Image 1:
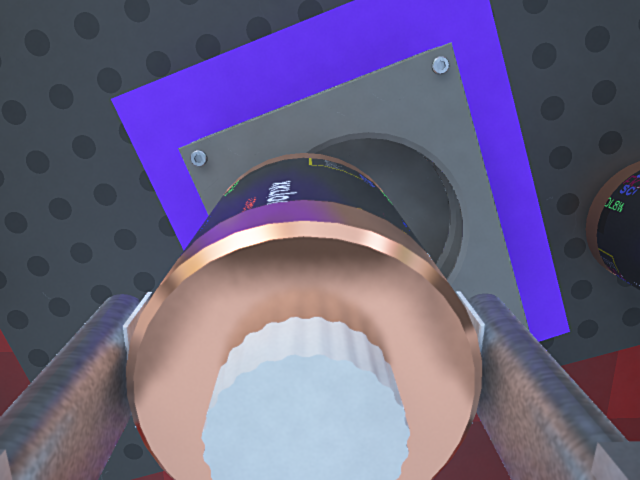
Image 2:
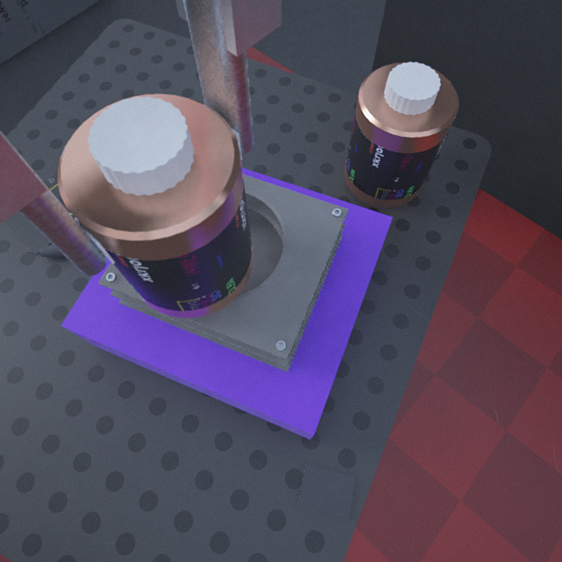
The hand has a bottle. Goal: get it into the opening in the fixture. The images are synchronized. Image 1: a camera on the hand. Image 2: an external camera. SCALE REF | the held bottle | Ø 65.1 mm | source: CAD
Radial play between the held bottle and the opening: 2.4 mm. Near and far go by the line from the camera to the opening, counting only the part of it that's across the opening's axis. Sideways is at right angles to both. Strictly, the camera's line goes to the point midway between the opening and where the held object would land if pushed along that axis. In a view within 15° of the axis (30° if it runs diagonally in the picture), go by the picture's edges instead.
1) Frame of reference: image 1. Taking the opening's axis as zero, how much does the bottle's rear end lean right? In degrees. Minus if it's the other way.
1

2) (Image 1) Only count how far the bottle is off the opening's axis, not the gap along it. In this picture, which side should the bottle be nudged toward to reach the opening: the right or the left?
It should be nudged toward the right.

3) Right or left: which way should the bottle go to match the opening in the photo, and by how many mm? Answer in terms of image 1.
Right, 22 mm

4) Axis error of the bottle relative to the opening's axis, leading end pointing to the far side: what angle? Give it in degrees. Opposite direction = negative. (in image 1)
-1
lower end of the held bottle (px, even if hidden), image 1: (305, 247)
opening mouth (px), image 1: (366, 237)
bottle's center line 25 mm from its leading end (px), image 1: (305, 275)
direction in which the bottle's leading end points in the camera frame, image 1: [-0.03, -0.31, 0.95]
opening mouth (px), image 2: (222, 240)
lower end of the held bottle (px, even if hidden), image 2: (192, 261)
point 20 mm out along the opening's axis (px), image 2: (216, 222)
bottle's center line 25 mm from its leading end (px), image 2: (183, 238)
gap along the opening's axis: 7 mm
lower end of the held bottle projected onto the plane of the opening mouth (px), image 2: (195, 267)
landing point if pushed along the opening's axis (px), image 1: (305, 241)
